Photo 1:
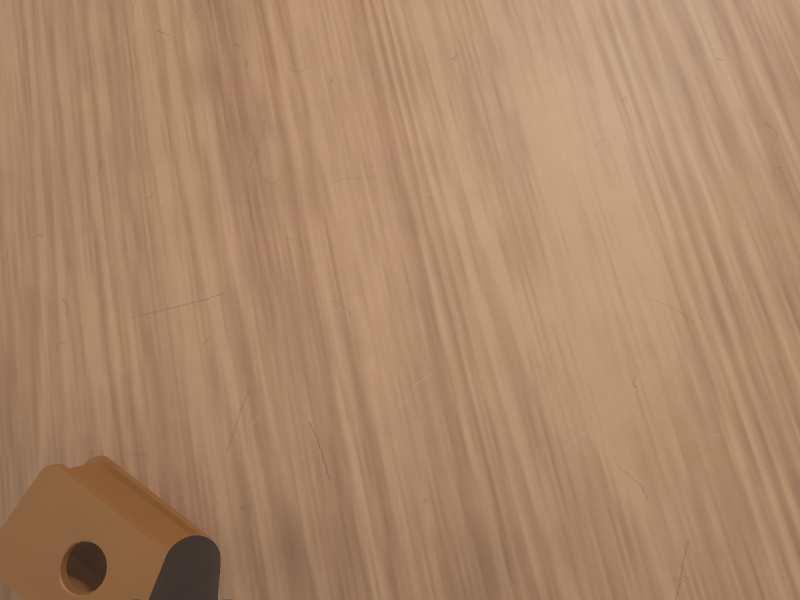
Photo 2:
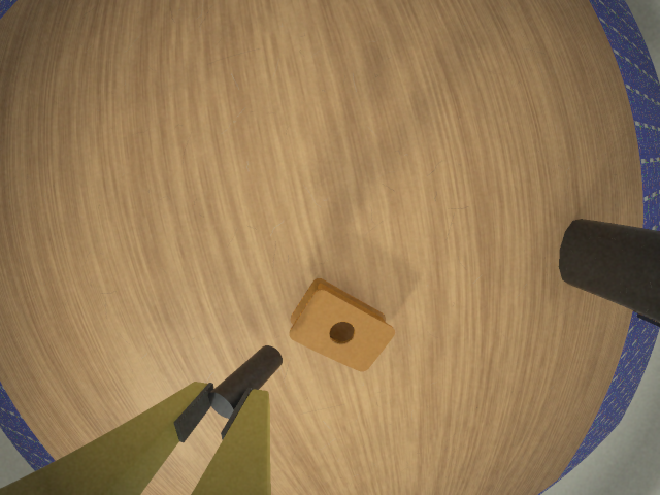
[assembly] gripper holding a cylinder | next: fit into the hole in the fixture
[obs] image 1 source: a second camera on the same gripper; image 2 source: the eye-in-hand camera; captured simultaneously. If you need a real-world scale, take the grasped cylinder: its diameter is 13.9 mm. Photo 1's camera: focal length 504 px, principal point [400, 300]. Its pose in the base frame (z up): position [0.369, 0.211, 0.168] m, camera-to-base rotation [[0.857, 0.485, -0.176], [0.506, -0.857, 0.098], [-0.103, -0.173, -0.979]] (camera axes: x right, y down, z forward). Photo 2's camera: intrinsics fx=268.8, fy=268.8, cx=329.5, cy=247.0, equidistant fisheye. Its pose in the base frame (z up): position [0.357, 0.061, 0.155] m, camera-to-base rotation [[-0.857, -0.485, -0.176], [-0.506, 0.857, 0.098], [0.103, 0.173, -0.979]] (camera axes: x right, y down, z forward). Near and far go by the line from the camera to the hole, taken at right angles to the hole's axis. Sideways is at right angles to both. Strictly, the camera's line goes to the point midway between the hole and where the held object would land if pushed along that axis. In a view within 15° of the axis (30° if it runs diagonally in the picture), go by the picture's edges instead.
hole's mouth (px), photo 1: [82, 568]
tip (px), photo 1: [192, 563]
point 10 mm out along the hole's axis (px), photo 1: [55, 581]
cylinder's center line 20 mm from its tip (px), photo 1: [185, 594]
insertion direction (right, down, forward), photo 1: [0.10, 0.17, 0.98]
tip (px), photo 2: [271, 356]
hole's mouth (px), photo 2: [342, 333]
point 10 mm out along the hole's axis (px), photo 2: [345, 342]
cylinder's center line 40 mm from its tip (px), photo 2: [225, 400]
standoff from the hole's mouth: 12.2 mm
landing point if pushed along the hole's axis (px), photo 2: [273, 345]
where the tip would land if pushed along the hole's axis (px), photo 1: [214, 549]
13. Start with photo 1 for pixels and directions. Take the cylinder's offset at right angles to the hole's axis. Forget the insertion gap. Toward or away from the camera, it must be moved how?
Away from the camera
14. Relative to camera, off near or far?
Near
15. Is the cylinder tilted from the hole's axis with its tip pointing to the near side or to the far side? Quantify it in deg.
far side, 21°
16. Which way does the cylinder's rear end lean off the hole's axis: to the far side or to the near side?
near side
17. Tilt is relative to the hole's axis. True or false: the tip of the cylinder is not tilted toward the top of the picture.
False
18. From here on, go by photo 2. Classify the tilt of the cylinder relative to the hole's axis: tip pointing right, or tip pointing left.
right
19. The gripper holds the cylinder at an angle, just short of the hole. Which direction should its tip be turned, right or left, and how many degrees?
Left, 24 degrees
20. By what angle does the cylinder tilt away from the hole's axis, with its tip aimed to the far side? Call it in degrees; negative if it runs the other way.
1
